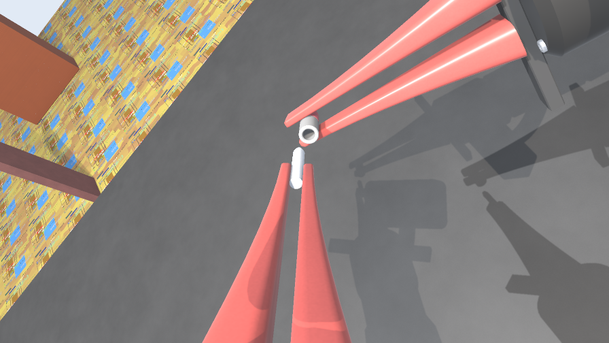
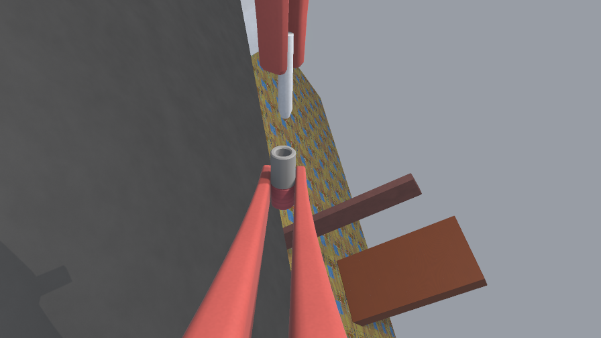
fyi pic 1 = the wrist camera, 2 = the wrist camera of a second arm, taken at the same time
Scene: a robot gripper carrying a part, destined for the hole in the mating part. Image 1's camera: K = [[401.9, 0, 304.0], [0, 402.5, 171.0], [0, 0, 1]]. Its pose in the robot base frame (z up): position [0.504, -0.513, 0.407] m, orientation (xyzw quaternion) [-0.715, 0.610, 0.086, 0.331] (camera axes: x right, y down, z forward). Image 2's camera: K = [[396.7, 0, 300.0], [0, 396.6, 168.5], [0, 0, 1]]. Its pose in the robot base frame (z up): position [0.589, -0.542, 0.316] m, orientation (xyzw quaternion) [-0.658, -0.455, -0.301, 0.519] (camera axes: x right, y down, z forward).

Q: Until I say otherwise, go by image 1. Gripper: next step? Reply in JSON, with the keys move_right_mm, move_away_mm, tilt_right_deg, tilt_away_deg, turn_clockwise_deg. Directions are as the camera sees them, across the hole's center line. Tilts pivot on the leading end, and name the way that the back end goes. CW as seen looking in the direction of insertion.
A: {"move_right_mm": 3.7, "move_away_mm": -2.5, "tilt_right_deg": 0, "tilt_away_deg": 0, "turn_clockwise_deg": 0}
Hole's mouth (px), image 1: [308, 135]
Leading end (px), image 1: [299, 150]
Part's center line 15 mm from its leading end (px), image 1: [297, 166]
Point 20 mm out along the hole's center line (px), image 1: [307, 154]
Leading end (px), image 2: [285, 116]
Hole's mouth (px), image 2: [283, 151]
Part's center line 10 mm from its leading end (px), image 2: [285, 89]
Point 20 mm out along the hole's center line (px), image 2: [283, 99]
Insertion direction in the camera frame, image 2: [-0.03, 0.82, 0.57]
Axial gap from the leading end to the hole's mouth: 11.6 mm
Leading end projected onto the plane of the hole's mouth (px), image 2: [284, 145]
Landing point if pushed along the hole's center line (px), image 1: [300, 139]

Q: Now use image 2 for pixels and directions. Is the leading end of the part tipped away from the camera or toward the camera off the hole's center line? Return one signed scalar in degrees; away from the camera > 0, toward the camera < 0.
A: 0

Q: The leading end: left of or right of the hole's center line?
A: Right

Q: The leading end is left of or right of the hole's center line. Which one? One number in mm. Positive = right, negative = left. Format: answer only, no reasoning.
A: 0.6
